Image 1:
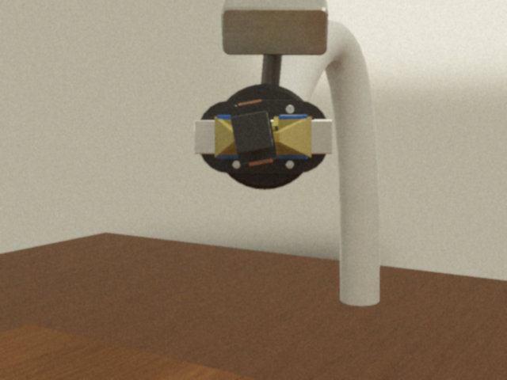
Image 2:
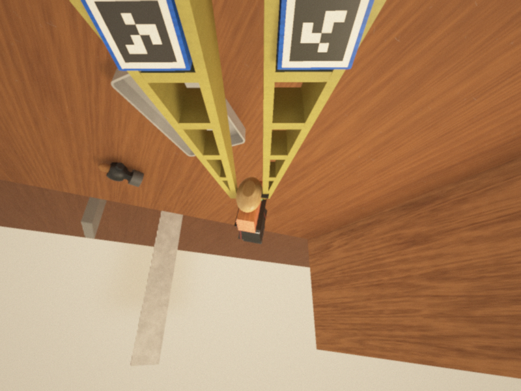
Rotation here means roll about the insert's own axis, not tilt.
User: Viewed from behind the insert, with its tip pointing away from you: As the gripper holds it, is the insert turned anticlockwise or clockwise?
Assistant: Clockwise
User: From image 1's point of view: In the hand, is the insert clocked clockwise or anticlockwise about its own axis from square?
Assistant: Anticlockwise
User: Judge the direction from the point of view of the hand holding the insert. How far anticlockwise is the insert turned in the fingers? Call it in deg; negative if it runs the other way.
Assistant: -10
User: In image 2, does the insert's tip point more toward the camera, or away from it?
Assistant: Away
